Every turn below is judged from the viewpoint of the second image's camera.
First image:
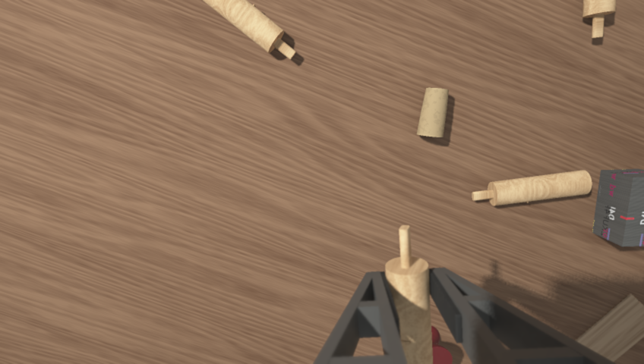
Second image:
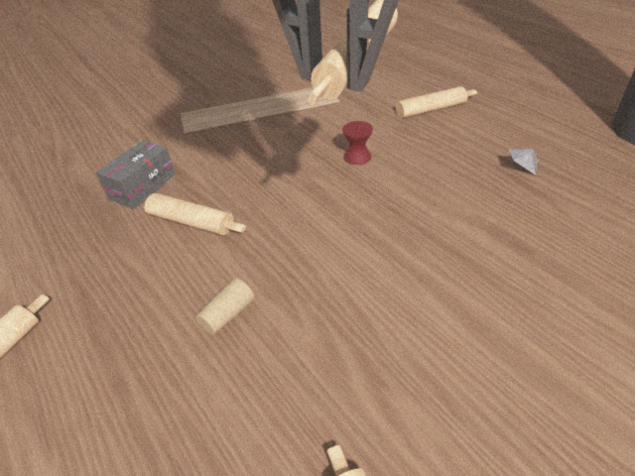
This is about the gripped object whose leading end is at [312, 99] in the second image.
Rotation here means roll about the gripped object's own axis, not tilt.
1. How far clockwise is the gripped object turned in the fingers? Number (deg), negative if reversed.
21
